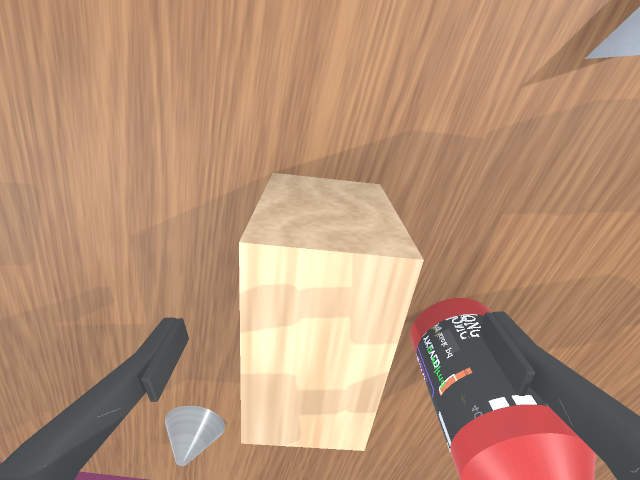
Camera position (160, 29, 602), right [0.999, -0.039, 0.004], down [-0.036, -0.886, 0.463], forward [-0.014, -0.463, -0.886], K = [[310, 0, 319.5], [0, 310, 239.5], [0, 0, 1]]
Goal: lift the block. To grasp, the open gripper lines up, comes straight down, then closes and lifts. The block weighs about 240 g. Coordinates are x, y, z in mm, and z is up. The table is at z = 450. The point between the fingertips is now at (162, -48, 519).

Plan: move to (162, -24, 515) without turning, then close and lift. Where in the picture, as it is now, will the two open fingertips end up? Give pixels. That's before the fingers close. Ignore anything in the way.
(175, 263) and (494, 257)

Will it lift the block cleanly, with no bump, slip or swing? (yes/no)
yes
